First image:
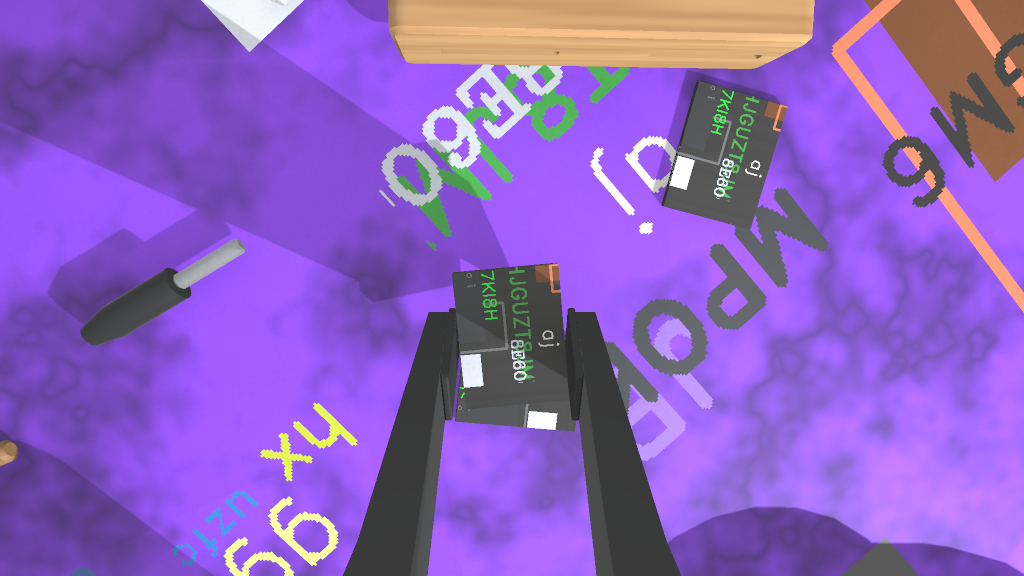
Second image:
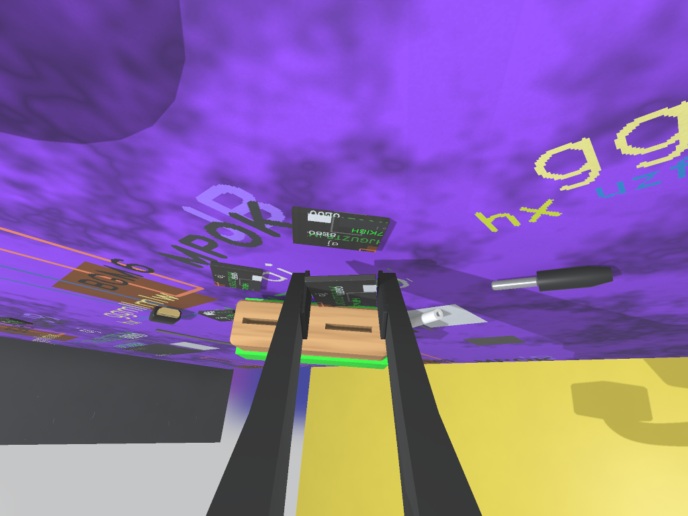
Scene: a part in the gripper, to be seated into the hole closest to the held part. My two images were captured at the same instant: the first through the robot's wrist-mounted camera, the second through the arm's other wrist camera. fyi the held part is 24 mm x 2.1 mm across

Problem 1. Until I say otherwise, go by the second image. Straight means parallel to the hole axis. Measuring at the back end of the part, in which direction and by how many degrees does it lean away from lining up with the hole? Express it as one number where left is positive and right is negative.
+5°

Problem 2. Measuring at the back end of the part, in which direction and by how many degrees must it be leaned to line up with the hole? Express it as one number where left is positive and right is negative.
-5°

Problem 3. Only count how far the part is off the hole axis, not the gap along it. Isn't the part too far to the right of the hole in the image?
No

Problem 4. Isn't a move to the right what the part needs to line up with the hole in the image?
Yes

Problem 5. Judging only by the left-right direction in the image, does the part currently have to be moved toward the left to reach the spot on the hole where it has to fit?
No

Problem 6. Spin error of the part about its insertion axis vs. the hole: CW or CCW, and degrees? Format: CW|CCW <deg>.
CCW 4
